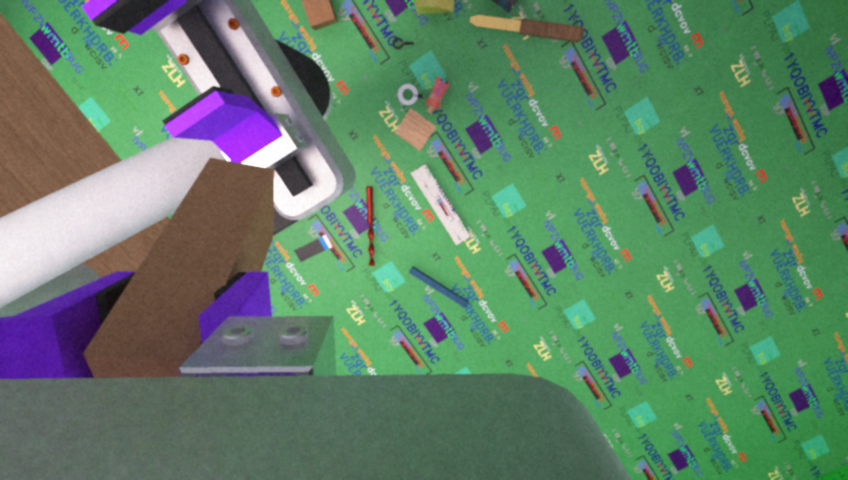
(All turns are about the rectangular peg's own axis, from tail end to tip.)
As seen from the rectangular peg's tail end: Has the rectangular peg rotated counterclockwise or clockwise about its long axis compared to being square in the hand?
Clockwise
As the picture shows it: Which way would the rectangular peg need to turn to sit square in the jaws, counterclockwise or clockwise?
Counterclockwise
